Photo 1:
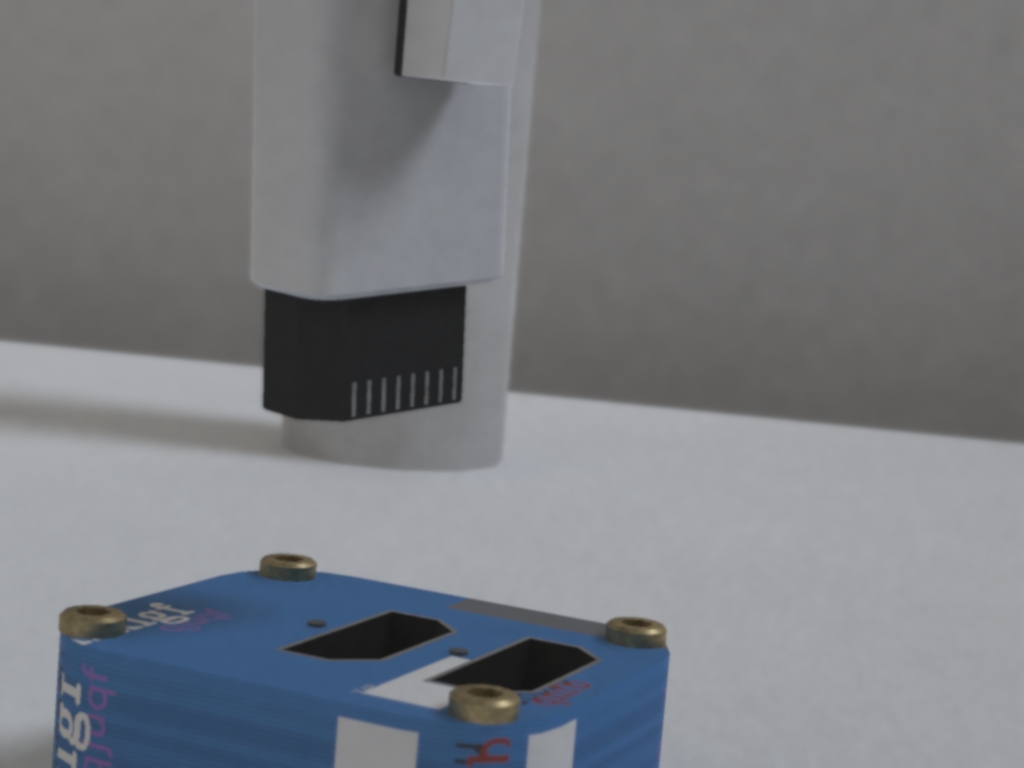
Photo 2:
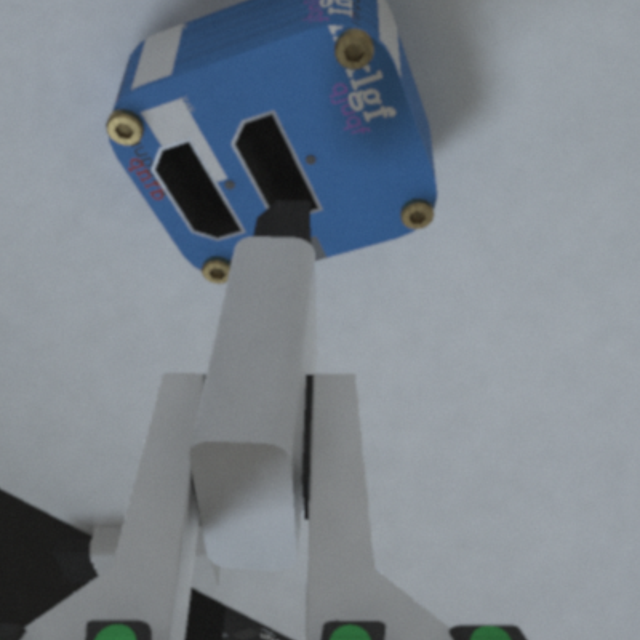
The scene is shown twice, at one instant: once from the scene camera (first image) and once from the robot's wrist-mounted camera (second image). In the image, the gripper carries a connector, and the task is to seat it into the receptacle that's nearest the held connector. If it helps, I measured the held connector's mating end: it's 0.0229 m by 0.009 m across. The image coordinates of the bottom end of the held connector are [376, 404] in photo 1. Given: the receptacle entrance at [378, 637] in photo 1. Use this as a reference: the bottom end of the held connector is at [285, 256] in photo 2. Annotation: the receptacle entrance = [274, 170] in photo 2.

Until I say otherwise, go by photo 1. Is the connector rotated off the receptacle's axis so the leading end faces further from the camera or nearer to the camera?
further
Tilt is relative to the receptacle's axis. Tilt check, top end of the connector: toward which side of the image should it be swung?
Right
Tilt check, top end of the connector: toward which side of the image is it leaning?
Left
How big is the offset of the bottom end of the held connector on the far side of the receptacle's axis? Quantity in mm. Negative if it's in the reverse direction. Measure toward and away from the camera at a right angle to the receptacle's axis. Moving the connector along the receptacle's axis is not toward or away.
2.4
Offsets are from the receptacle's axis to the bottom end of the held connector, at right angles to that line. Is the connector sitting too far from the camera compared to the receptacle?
Yes
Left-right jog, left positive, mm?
-2.1 mm
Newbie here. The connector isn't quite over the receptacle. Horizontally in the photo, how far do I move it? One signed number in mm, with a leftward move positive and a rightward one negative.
-2.1 mm
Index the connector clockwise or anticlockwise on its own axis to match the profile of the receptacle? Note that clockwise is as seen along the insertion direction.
anticlockwise
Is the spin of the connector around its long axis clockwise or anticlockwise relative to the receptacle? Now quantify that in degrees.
20° clockwise
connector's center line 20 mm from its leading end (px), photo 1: [381, 214]
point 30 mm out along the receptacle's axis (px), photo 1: [400, 353]
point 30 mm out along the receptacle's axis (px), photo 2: [265, 278]
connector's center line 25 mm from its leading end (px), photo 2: [270, 354]
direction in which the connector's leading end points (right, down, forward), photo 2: [0.05, -0.69, 0.72]
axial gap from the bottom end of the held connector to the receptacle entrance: 24.3 mm
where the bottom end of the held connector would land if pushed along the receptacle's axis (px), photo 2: [291, 170]
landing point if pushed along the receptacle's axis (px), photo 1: [358, 631]
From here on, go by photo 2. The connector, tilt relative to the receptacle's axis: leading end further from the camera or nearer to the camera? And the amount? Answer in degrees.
5° further
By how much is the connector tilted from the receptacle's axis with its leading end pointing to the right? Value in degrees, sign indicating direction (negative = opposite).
3
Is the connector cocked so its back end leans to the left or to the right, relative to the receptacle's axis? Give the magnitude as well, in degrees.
3° left
